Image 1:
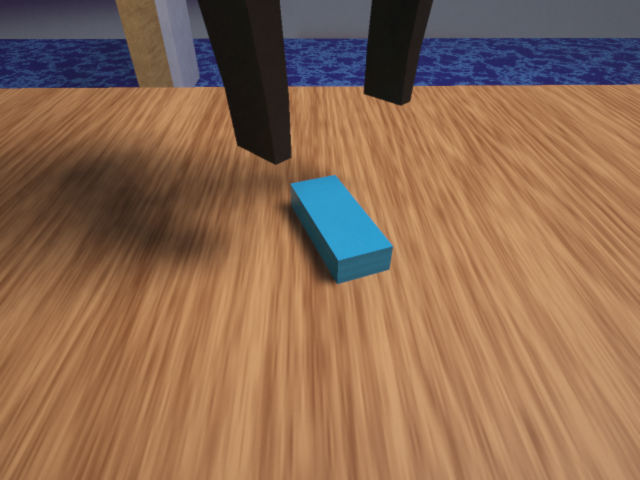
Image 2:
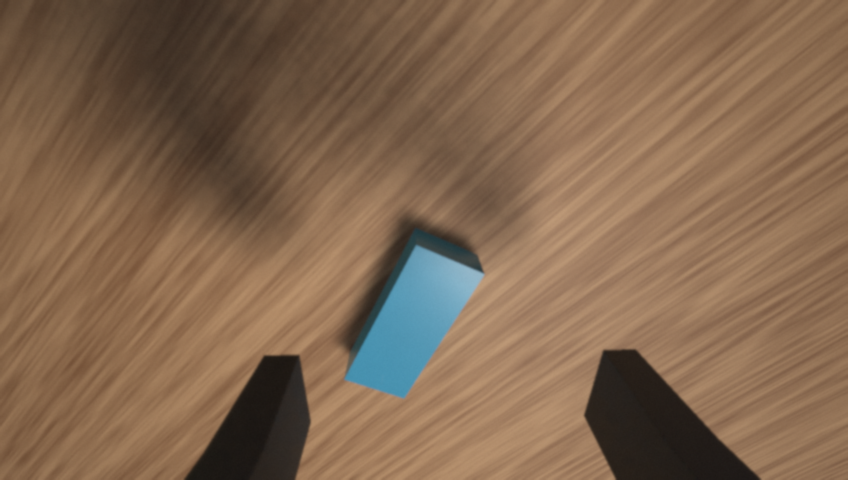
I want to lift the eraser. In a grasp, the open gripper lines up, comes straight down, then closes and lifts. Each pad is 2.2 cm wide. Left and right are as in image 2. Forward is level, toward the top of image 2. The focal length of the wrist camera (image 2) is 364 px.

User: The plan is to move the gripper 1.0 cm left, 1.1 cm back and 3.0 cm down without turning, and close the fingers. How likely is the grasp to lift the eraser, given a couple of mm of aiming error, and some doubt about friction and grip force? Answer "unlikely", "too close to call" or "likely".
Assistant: unlikely
